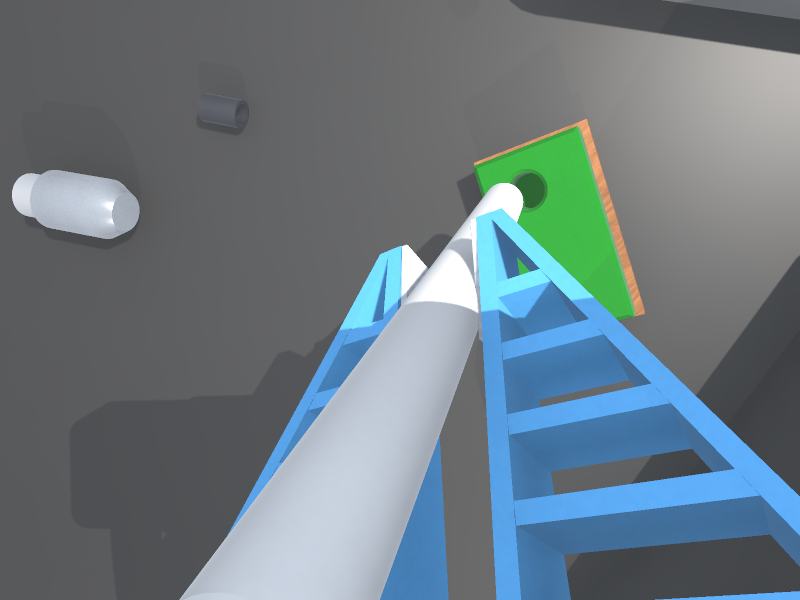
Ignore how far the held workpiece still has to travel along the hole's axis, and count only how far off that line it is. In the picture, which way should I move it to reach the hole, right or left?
right

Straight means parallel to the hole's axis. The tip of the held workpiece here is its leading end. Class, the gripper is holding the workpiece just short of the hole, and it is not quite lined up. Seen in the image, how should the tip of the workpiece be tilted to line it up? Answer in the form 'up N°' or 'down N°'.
down 9°

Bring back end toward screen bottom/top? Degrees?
Toward screen top, 9°

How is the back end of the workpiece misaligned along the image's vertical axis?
Tilted down

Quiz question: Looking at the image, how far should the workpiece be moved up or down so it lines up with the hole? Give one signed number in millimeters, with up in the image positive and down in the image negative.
+3 mm

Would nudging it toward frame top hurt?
No

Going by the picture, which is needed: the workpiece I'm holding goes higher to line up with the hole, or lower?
higher

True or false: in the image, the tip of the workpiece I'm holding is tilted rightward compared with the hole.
False

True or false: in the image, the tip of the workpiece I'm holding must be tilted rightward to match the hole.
True

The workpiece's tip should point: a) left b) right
b
